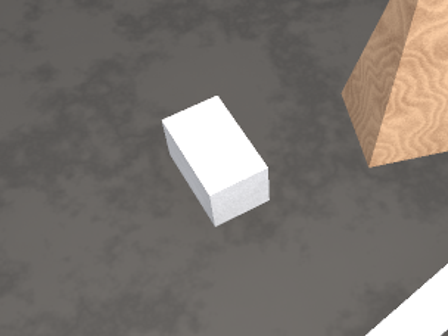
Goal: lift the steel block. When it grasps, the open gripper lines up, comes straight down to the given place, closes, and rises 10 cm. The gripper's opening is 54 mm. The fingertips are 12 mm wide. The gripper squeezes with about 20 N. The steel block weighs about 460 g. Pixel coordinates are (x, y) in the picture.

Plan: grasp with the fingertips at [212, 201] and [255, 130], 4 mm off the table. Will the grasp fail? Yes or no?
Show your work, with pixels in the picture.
Way in: a finger hits the steel block at [215, 179].
Answer: Yes
